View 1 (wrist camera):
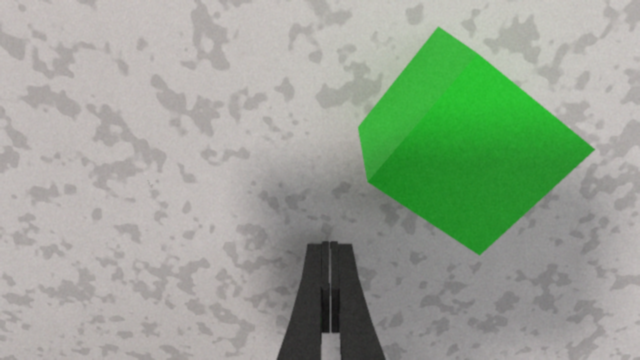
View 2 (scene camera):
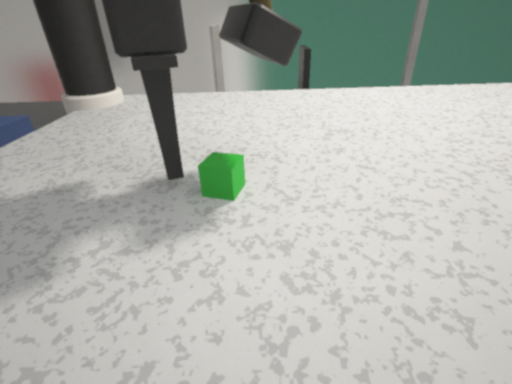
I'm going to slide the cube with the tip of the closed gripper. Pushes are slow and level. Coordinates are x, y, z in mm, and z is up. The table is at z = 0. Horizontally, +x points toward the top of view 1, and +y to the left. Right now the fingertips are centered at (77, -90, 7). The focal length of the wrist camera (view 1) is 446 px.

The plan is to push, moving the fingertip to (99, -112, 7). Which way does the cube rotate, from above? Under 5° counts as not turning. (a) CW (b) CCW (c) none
b

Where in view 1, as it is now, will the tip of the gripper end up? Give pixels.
(437, 176)

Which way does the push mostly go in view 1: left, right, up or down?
right

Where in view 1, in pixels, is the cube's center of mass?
(458, 136)
